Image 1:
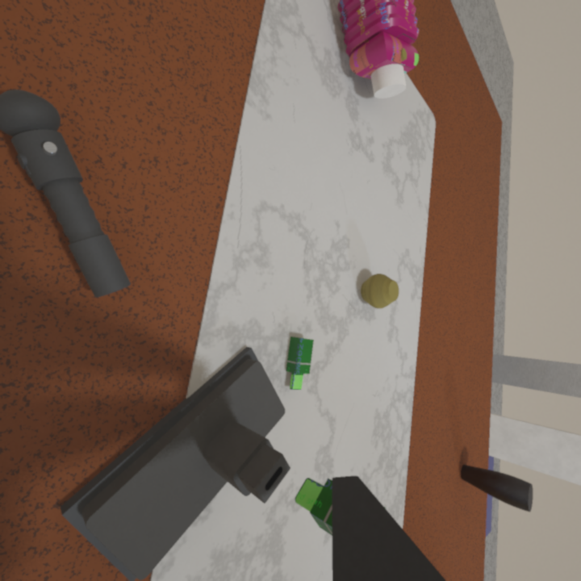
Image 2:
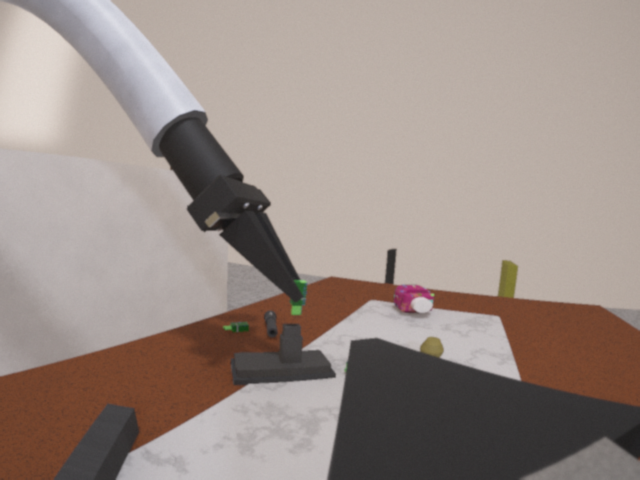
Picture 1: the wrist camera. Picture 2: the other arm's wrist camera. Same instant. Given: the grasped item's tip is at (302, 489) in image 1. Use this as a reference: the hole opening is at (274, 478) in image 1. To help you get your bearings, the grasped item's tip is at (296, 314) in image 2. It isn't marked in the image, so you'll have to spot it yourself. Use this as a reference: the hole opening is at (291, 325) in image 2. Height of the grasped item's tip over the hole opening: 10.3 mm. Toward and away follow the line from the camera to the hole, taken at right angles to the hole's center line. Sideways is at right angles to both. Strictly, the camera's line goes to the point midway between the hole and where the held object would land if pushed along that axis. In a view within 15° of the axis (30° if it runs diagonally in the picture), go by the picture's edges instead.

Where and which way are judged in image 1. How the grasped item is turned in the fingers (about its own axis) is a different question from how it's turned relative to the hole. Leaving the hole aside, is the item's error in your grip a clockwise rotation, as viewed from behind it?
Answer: No
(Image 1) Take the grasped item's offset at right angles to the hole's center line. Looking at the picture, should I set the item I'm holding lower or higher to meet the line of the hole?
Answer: lower
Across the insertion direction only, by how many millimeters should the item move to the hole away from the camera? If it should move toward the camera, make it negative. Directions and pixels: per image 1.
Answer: -3.5 mm
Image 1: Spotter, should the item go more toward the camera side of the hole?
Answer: Yes
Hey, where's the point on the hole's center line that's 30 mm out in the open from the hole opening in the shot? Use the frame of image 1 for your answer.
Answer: (341, 523)
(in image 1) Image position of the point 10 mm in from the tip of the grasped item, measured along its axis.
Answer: (325, 503)
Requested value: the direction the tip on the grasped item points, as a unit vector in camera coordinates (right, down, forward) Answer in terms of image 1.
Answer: [-0.71, 0.03, 0.70]
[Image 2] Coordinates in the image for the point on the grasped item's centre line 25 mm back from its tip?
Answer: (298, 286)
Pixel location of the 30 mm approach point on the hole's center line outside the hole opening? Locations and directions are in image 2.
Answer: (293, 291)
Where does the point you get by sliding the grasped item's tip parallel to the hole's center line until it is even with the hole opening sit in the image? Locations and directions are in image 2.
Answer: (295, 326)
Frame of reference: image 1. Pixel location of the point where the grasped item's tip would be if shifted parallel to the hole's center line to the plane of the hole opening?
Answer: (282, 476)
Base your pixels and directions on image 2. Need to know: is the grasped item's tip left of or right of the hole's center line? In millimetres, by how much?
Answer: Right, 3.4 mm
